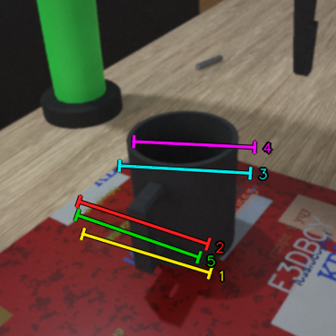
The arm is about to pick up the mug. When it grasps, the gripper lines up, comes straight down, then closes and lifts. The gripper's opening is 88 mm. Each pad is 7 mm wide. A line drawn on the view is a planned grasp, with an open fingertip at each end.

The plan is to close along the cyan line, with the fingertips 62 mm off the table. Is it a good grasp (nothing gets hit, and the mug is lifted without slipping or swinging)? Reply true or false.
true
